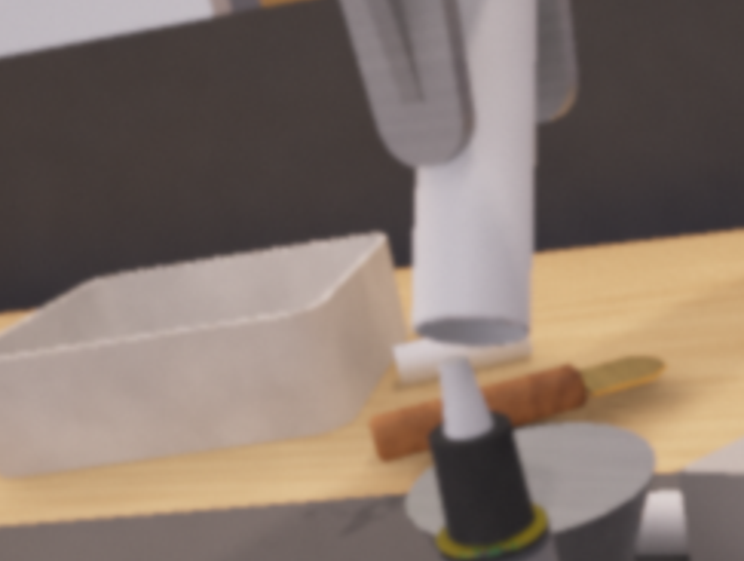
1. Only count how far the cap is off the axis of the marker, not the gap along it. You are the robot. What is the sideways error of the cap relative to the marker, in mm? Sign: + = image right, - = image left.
+3.2 mm

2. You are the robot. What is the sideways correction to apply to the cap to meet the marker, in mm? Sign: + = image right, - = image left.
-3.2 mm

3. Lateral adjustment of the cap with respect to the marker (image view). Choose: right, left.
Left

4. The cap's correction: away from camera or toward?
Away from the camera.

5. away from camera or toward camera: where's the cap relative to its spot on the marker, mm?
toward camera, 4.1 mm

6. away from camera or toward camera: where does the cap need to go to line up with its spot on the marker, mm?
away from camera, 4.1 mm

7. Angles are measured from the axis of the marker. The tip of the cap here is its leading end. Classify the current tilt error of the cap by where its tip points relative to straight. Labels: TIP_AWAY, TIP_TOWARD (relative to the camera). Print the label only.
TIP_TOWARD

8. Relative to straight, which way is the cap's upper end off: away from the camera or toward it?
Its upper end is off away from the camera.

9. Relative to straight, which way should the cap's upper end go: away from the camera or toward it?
Its upper end should go toward the camera.

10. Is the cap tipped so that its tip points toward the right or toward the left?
Its tip points toward the left.

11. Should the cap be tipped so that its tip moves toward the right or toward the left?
Its tip should move toward the right.

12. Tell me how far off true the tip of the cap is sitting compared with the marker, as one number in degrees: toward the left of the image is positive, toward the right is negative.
13.8°
